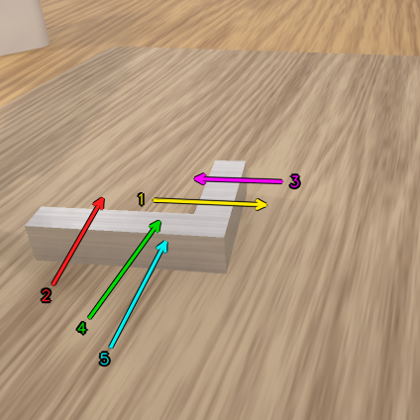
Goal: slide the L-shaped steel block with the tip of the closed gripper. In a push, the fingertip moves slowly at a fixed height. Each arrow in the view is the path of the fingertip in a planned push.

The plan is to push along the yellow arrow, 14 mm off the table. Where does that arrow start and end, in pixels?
From [154, 200] to [264, 204]

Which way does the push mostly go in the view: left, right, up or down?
right

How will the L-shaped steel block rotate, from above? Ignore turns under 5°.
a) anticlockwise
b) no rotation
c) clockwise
c
